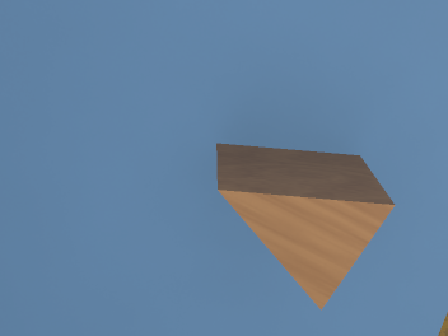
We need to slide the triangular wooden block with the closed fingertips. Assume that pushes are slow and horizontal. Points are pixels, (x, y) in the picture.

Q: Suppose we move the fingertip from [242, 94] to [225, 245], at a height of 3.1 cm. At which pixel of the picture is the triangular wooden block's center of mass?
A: [301, 206]

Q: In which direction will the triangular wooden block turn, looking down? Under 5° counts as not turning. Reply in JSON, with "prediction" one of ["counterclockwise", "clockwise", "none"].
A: {"prediction": "counterclockwise"}
